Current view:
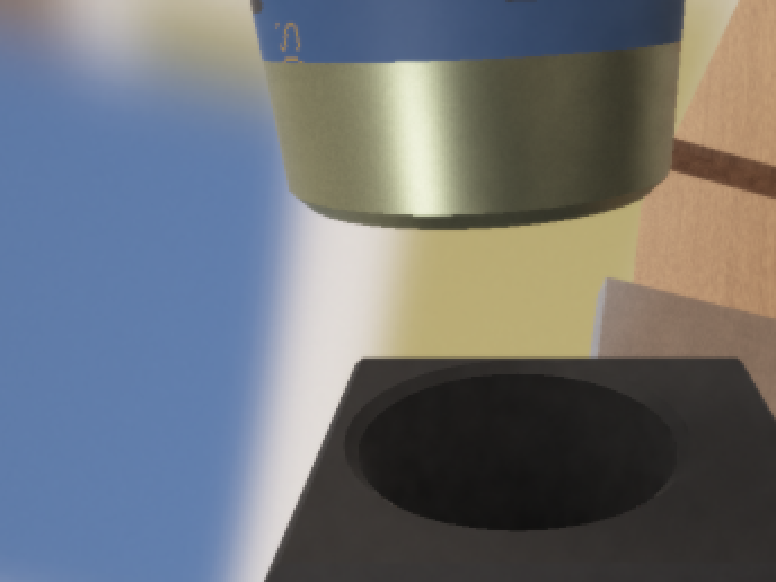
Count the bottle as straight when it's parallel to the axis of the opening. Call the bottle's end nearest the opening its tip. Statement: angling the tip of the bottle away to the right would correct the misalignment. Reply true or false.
false
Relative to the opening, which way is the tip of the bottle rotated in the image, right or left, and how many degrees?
Right, 2 degrees
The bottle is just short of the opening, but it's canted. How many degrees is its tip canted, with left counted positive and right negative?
-2°
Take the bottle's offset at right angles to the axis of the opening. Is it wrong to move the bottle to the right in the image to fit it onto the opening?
No
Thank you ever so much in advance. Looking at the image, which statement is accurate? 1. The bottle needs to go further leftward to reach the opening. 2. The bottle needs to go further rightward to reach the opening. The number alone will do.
2
